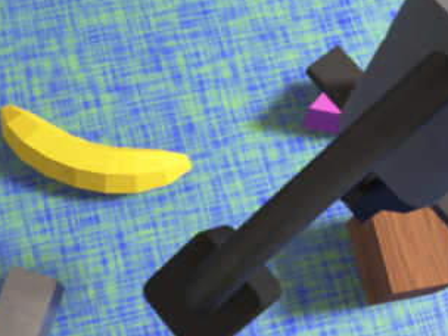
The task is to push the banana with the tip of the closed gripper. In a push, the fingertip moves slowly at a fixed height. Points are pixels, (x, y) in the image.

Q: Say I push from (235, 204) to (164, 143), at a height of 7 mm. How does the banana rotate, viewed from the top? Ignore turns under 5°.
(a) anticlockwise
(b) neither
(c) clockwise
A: a
